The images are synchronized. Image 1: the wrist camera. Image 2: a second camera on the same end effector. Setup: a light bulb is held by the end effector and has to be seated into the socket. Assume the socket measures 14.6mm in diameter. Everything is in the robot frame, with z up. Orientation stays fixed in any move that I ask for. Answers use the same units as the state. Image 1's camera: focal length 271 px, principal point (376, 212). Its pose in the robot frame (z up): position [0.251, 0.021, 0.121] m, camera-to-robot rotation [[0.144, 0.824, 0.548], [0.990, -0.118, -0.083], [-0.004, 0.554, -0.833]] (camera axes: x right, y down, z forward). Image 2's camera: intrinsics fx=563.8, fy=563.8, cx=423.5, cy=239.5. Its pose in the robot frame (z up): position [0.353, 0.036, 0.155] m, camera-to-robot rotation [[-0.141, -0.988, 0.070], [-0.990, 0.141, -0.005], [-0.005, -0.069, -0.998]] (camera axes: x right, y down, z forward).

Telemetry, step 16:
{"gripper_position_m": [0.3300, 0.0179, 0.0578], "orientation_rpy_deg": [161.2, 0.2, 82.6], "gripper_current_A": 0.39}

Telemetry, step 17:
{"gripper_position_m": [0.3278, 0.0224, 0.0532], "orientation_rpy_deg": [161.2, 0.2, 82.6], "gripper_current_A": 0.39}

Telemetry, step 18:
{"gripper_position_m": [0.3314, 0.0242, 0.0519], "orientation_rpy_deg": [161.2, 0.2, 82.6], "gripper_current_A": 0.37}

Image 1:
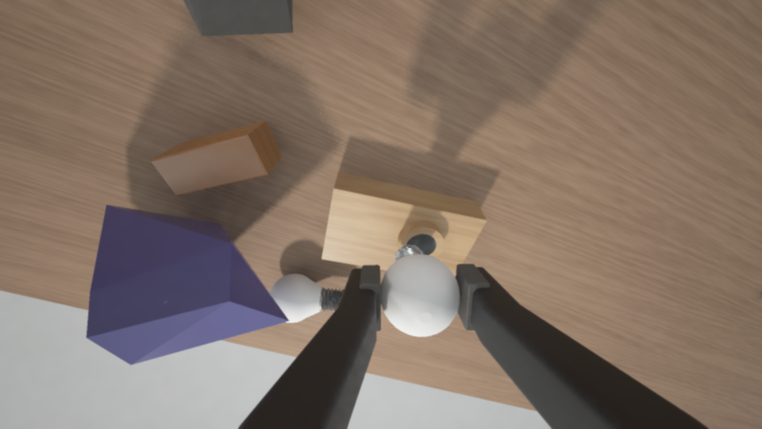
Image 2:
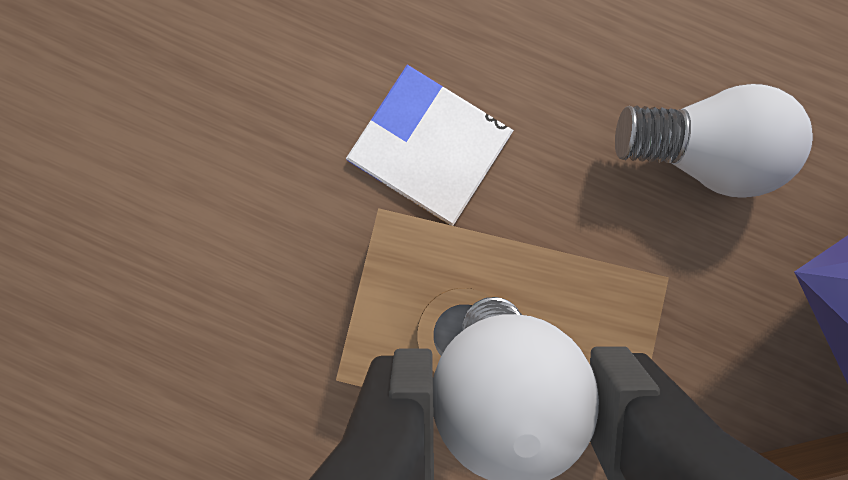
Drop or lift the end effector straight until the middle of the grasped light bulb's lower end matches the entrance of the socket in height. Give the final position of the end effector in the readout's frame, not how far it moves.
[0.3314, 0.0242, 0.0468]
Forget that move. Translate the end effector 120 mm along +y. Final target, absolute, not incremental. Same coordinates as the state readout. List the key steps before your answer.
Now at [0.3314, 0.0242, 0.0519]
Move by [0.0000, 0.1200, 0.0000]
x: 0.3314 + 0.0000 = 0.3314
y: 0.0242 + 0.1200 = 0.1442
z: 0.0519 + 0.0000 = 0.0519
=> [0.3314, 0.1442, 0.0519]
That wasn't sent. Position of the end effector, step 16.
[0.3300, 0.0179, 0.0578]
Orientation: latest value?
[161.2, 0.2, 82.6]
